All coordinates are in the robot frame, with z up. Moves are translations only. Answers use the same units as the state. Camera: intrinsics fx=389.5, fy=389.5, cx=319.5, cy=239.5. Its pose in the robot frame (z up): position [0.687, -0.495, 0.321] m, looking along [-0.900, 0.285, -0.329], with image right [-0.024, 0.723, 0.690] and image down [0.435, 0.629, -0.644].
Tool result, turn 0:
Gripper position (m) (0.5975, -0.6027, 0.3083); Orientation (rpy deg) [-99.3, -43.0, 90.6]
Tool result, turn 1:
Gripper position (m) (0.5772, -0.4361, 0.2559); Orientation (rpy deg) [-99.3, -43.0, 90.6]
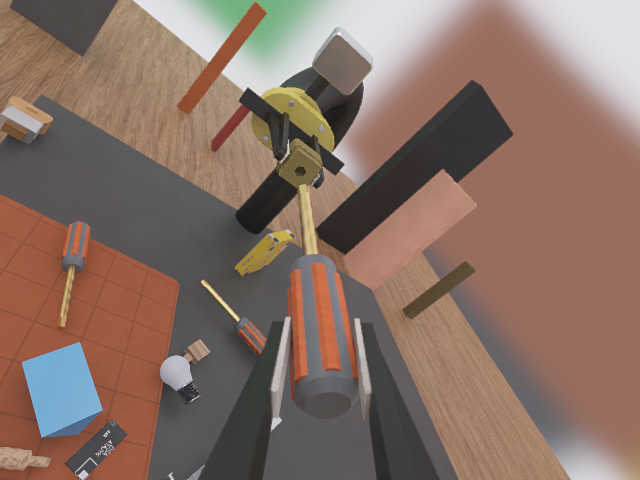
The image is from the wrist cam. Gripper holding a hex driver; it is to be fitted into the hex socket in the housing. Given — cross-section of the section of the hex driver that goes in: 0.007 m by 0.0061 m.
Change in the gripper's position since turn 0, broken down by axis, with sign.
(-0.0203, 0.1666, -0.0524)
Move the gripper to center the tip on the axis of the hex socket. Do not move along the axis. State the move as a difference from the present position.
(0.0001, -0.0011, 0.0007)
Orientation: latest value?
[-99.3, -43.0, 90.6]
